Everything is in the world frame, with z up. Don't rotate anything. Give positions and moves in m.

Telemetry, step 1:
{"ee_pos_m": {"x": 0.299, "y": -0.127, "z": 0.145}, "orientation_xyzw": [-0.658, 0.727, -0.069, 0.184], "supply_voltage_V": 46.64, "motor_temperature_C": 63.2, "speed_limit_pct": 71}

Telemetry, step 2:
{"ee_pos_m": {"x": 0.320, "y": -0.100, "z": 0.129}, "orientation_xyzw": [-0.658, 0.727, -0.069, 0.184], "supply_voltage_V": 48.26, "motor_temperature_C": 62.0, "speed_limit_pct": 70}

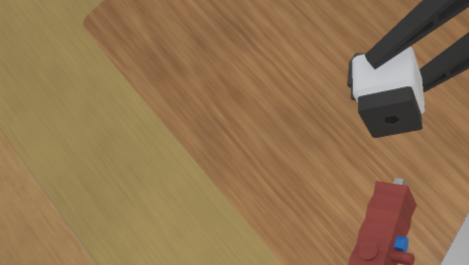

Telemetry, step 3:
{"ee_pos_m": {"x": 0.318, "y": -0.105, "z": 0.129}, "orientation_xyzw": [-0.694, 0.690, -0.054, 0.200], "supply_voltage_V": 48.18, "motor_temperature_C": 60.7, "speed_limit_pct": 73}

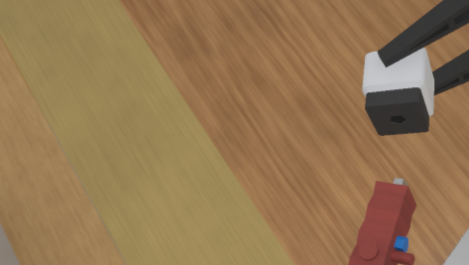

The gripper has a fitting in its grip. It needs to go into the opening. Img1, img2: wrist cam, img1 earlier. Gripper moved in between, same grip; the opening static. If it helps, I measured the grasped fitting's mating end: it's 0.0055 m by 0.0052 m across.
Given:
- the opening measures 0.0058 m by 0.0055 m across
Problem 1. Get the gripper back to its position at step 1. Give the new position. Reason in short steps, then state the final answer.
Now at {"x": 0.318, "y": -0.105, "z": 0.129}
Move by {"x": -0.019, "y": -0.022, "z": 0.016}
x: 0.318 - 0.019 = 0.299
y: -0.105 - 0.022 = -0.127
z: 0.129 + 0.016 = 0.145
=> {"x": 0.299, "y": -0.127, "z": 0.145}
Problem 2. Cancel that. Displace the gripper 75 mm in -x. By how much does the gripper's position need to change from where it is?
{"x": -0.075, "y": 0.000, "z": 0.000}
